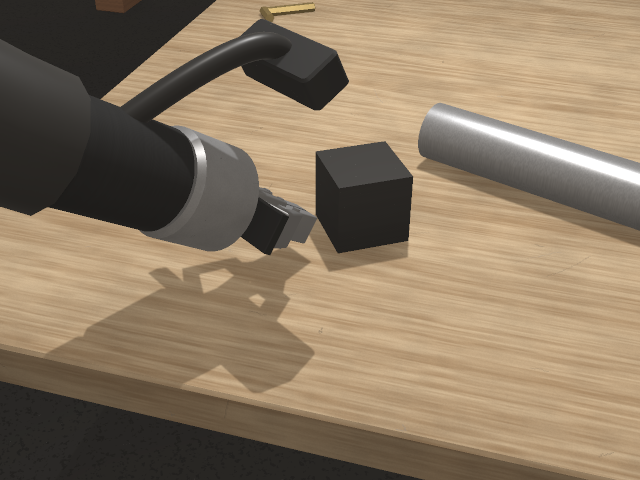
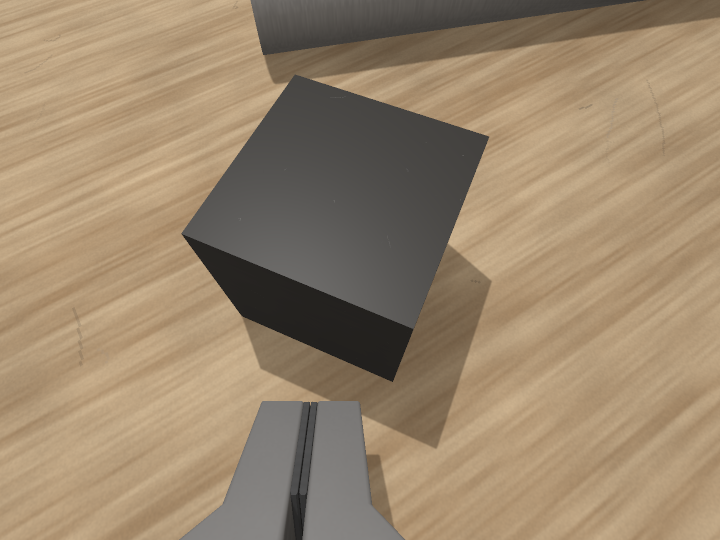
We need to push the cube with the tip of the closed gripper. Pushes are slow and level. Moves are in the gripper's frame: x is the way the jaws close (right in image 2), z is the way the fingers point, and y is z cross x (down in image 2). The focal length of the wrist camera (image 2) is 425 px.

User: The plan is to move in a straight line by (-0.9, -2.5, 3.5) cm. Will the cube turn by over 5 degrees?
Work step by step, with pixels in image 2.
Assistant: The push goes from (312, 431) to (288, 259).
In image 2, it goes mostly up.
The center of mass is at (347, 239). Projected to the push's height, it's at (347, 249).
The push's line passes left of the center of mass.
Pushing up, left of the center of mass, turns it clockwise.
Answer: Yes.
